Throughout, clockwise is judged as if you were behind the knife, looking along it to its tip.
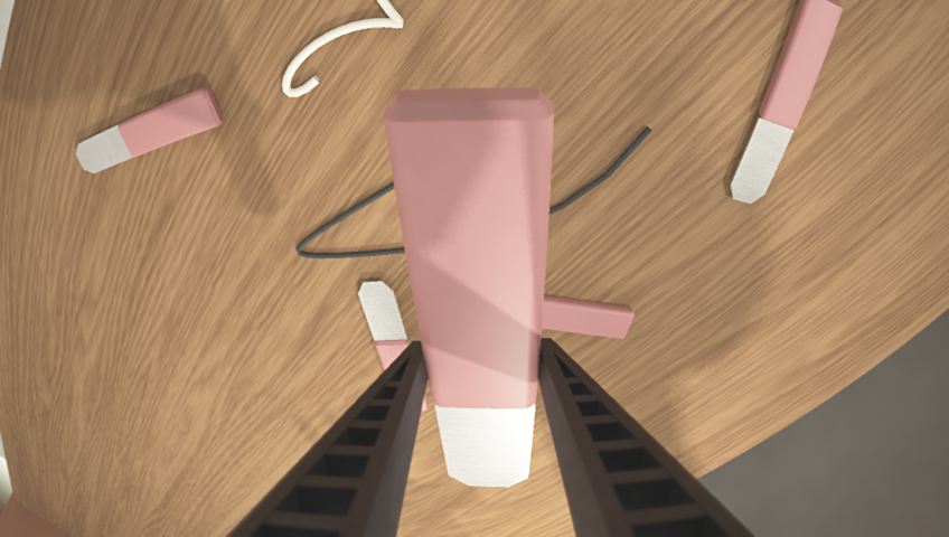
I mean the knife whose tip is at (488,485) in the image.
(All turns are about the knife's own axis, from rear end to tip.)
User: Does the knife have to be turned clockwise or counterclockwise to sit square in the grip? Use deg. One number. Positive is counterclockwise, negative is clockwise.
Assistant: 4
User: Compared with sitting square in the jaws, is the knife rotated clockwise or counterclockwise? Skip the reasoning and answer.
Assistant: Clockwise
